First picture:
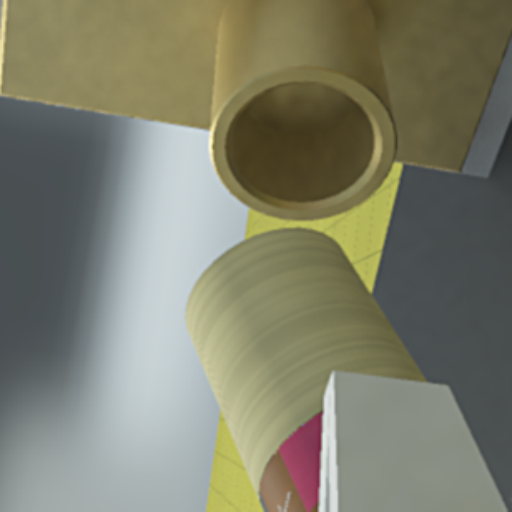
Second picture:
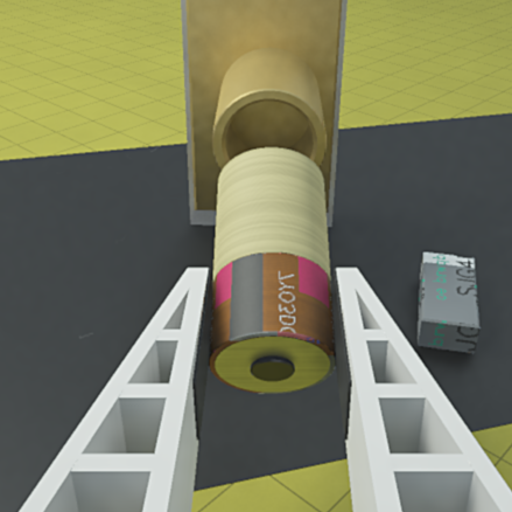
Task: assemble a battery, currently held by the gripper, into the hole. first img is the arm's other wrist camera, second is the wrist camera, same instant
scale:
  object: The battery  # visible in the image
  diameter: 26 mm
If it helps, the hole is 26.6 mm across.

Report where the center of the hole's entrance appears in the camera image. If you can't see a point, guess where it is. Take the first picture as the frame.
(303, 148)
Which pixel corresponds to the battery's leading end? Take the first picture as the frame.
(267, 293)
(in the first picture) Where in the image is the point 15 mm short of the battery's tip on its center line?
(306, 368)
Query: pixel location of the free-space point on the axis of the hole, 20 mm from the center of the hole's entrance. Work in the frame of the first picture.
(307, 216)
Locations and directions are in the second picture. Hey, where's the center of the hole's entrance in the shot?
(269, 144)
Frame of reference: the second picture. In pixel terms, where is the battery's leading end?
(271, 184)
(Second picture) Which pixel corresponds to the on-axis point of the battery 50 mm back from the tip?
(272, 366)
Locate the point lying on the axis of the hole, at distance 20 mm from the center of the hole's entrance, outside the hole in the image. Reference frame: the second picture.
(269, 173)
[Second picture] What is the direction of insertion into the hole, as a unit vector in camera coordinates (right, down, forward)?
[0.00, -0.51, 0.86]
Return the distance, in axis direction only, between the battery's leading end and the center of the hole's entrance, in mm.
40.8 mm
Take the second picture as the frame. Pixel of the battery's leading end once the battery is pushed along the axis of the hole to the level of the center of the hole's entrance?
(271, 123)
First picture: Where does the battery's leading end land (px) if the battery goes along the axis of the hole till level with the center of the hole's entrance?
(267, 140)
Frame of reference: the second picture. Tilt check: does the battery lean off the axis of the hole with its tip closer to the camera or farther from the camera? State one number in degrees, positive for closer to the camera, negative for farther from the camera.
21
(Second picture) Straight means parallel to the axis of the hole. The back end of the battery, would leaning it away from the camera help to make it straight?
No
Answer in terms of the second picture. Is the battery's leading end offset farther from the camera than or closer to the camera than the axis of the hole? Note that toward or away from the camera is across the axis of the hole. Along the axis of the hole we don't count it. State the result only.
Closer
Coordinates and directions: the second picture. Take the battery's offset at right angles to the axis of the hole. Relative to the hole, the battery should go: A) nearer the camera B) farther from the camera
B
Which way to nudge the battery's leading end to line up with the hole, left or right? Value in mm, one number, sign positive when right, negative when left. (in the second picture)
-0.5
